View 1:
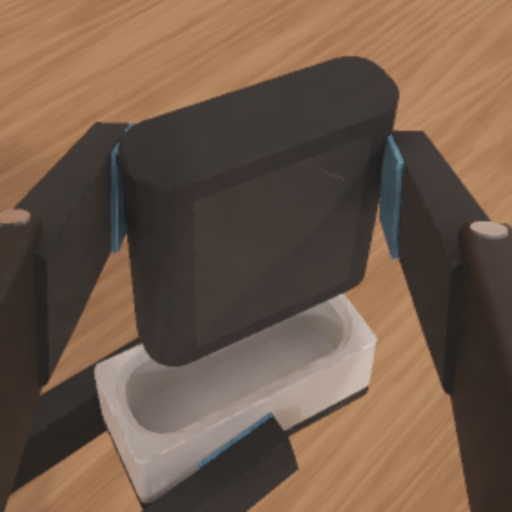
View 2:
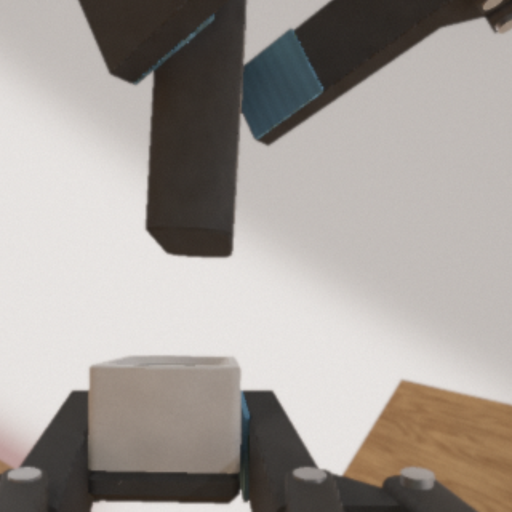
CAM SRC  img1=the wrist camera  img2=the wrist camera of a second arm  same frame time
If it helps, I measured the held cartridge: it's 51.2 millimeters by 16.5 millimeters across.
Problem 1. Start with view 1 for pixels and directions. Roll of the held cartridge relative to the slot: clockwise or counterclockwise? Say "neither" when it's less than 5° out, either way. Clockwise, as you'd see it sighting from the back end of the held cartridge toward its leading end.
neither
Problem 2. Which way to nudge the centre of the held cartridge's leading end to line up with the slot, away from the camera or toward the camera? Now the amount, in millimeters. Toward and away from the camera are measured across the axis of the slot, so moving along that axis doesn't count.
Away, 2.1 mm
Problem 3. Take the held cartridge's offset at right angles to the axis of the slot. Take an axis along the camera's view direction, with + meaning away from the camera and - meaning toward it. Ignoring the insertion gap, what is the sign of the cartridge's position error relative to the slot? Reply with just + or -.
-
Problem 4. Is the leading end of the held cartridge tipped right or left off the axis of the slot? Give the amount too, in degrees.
Left, 1°
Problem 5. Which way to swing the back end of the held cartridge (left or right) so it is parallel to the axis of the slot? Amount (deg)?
Left, 1°
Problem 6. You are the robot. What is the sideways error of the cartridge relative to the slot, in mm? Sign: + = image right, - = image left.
+3.7 mm
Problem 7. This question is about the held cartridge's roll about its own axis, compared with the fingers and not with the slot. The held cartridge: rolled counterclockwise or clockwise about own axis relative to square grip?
Counterclockwise
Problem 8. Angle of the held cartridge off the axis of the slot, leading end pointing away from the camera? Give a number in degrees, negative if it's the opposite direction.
+2
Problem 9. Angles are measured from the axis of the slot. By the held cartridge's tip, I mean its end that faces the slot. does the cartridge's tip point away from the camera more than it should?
yes
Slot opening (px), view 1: [238, 352]
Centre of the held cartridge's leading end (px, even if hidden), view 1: [255, 296]
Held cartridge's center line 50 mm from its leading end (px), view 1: [264, 129]
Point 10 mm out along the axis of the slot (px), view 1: [238, 327]
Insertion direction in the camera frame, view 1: [-0.04, 0.78, 0.63]
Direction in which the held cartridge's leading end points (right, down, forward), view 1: [-0.06, 0.75, 0.66]
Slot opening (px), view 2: [174, 359]
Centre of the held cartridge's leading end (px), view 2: [193, 246]
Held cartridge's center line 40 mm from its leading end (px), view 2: [204, 56]
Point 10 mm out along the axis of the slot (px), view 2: [175, 312]
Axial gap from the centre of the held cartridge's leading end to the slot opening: 24.2 mm
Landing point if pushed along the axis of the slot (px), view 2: [192, 359]
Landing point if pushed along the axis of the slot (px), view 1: [254, 360]
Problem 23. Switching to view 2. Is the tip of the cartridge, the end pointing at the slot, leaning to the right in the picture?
No
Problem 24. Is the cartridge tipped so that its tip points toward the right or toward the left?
Its tip points toward the left.
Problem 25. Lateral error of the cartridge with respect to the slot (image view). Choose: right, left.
Right
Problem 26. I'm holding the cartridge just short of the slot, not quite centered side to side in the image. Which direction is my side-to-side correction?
Leftward.
